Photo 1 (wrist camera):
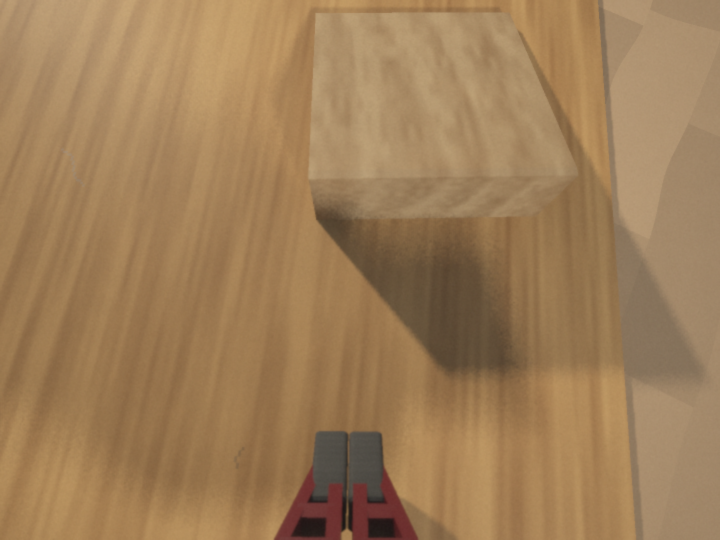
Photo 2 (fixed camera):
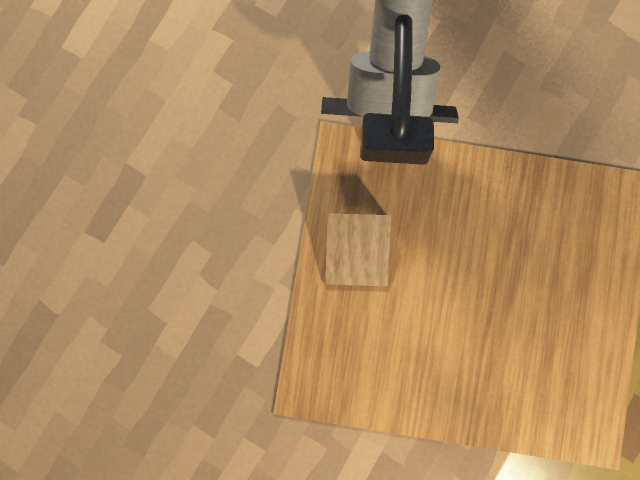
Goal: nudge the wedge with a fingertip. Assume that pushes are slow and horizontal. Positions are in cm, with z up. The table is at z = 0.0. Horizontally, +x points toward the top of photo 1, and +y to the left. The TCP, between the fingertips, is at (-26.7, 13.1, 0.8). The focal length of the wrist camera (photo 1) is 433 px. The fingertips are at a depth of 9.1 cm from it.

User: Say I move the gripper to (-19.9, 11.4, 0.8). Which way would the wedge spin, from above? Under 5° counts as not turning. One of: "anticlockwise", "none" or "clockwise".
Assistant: none

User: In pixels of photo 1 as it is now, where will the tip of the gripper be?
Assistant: (417, 162)

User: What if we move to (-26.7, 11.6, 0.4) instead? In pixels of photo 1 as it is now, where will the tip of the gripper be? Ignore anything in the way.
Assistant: (417, 445)

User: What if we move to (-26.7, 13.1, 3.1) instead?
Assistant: (348, 463)
